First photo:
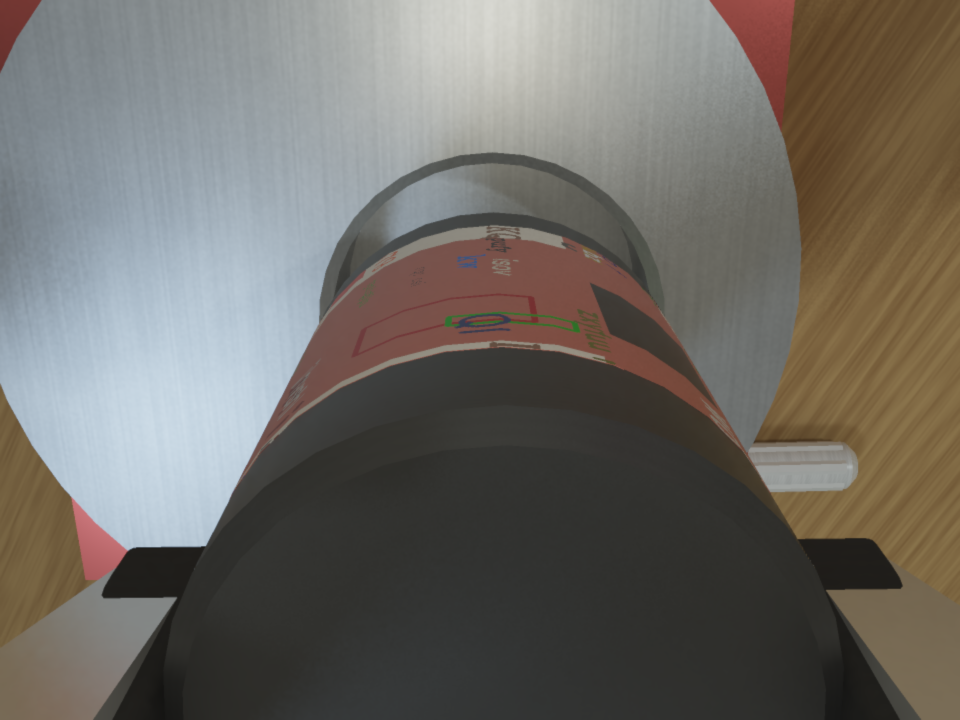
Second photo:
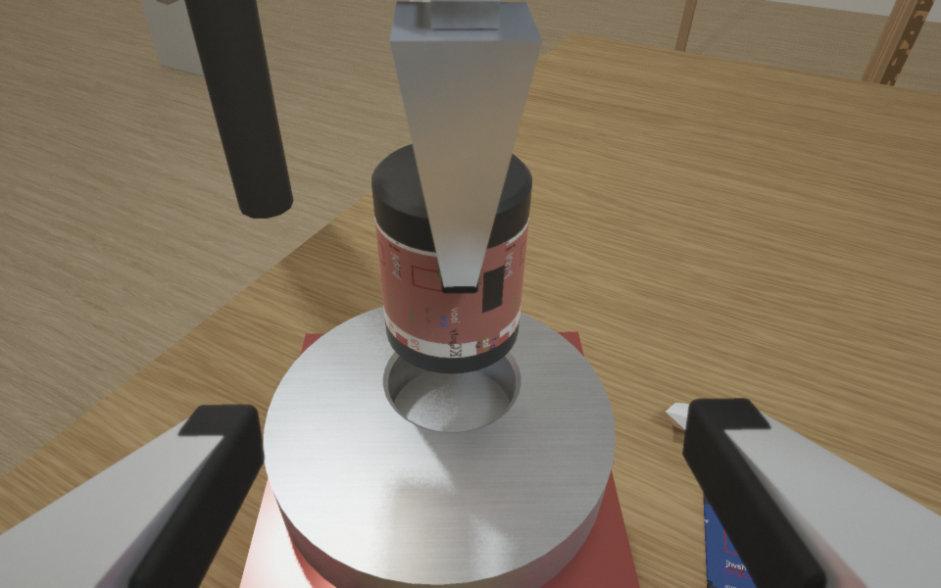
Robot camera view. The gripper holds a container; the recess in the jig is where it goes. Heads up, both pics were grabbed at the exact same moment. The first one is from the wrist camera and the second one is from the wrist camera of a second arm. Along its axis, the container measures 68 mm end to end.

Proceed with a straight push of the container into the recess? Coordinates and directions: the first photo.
Yes. It's lined up and straight, so push it straight in.
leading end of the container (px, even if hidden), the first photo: [492, 390]
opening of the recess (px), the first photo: [491, 327]
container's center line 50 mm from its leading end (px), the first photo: [499, 593]
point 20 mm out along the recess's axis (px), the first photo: [492, 369]
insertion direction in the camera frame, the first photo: [0.00, -0.35, 0.94]
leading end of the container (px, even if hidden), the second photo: [452, 328]
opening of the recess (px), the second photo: [452, 376]
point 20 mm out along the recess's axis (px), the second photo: [452, 342]
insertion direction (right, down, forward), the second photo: [-0.01, 0.77, 0.64]
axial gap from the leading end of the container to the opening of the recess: 28 mm
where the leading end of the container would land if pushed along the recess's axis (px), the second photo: [452, 376]
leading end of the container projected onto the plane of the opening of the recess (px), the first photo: [491, 328]
